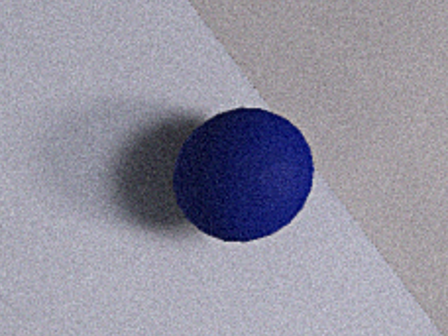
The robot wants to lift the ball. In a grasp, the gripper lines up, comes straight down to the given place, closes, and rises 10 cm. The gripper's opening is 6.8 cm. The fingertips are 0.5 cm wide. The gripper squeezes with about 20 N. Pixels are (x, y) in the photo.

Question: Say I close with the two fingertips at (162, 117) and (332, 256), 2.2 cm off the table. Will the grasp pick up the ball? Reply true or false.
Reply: true
